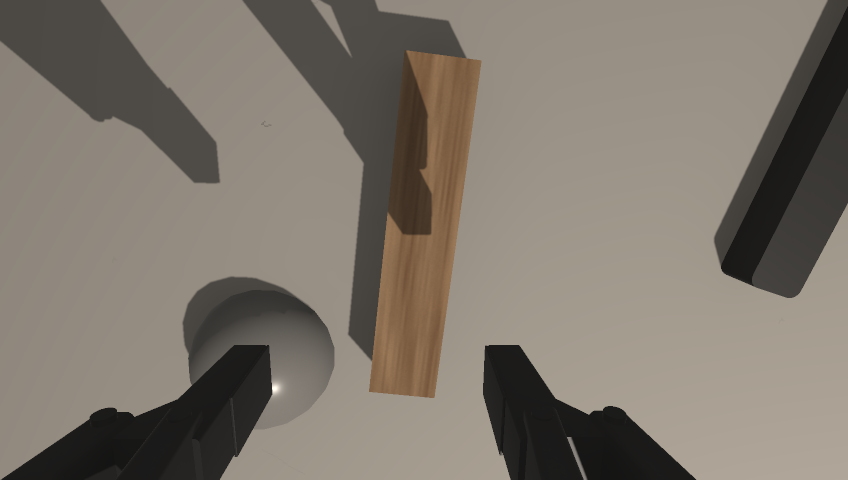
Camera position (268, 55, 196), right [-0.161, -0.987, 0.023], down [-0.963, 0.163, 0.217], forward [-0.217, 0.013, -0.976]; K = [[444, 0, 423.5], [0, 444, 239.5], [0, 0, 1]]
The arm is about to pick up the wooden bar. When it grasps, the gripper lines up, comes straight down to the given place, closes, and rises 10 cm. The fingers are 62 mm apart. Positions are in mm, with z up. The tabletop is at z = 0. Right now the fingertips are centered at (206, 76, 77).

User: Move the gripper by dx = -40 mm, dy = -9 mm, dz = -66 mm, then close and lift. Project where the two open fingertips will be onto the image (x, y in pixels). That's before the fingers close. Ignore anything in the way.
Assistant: (356, 371) and (492, 371)

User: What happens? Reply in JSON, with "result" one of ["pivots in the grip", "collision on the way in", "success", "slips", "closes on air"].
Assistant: {"result": "success"}
